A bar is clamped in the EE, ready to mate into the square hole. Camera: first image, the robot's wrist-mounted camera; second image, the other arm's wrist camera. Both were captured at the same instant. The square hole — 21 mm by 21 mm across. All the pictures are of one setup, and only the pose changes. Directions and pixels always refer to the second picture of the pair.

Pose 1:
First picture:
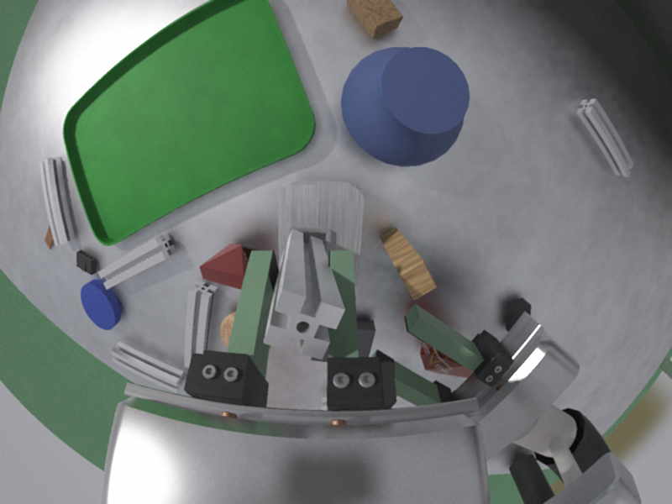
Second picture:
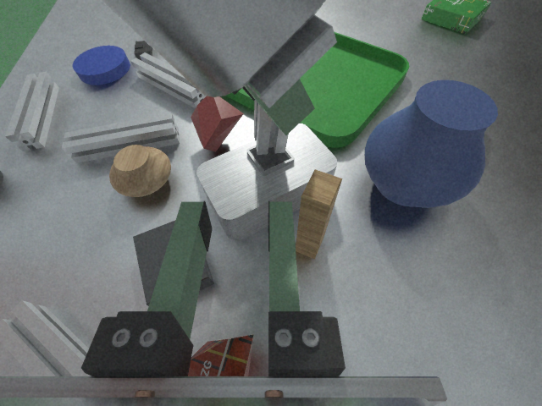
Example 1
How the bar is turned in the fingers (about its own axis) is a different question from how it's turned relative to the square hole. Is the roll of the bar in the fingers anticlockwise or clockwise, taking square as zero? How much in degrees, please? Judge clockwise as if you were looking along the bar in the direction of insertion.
clockwise, 22.1°

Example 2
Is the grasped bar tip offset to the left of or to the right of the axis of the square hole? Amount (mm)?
left, 0.4 mm

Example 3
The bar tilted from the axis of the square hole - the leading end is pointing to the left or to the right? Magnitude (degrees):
left, 6.5°

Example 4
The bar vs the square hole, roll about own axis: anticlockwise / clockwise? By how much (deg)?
clockwise, 19.8°

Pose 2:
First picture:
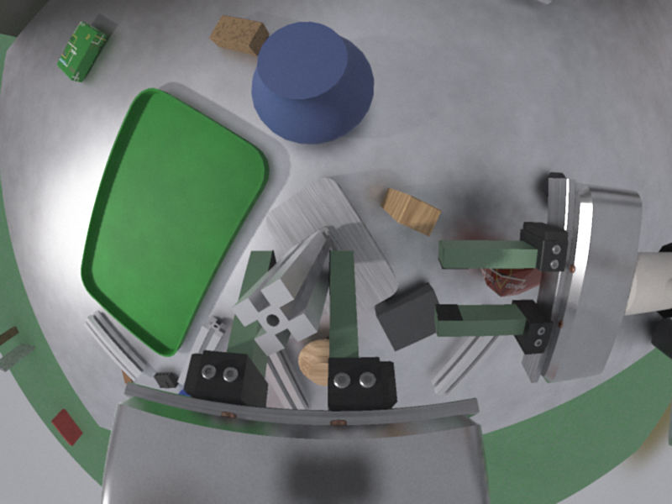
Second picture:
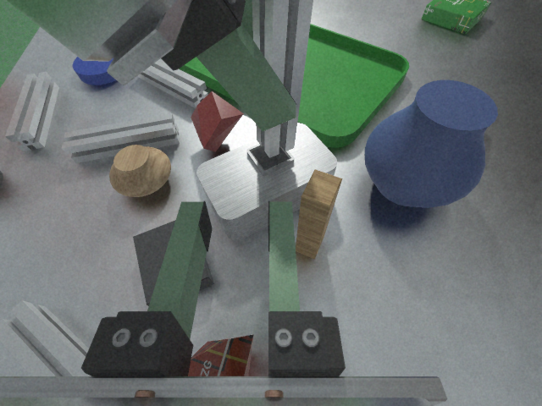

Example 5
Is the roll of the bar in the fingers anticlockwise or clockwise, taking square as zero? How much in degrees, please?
anticlockwise, 31.8°

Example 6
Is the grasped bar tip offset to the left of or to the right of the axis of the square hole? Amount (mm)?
right, 4.0 mm

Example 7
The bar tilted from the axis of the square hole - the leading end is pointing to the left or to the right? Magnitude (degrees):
left, 3.2°

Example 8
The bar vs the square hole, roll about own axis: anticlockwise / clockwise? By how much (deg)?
clockwise, 1.0°
